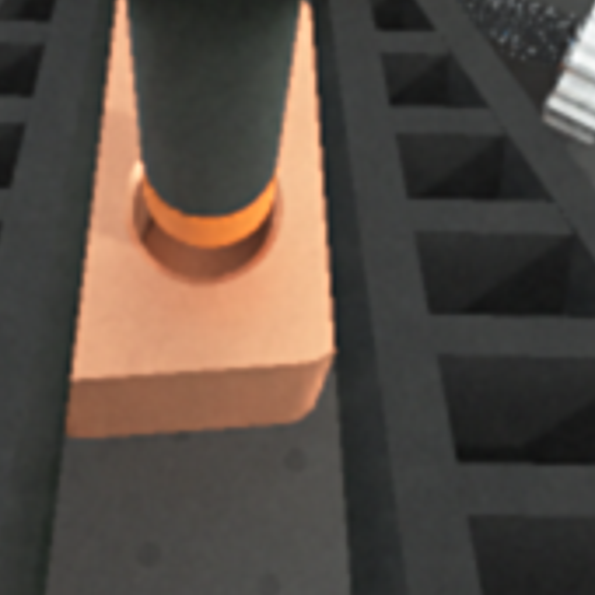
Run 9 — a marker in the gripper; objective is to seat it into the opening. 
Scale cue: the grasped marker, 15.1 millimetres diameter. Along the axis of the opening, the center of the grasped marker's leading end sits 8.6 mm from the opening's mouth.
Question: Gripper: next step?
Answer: It's lined up and straight, so slide it straight in.

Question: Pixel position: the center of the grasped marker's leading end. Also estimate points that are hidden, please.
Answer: [208, 184]

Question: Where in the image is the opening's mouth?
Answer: [203, 205]

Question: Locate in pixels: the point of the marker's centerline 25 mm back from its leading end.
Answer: [210, 111]

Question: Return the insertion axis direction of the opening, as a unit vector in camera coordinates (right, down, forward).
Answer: [-0.02, 0.45, 0.89]

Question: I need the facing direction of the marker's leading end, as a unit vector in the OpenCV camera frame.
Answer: [-0.02, 0.45, 0.89]

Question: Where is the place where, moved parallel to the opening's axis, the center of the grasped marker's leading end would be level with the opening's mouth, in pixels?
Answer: [208, 205]

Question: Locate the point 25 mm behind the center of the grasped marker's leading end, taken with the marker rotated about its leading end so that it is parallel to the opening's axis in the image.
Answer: [210, 111]

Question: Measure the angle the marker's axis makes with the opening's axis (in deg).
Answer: 0°
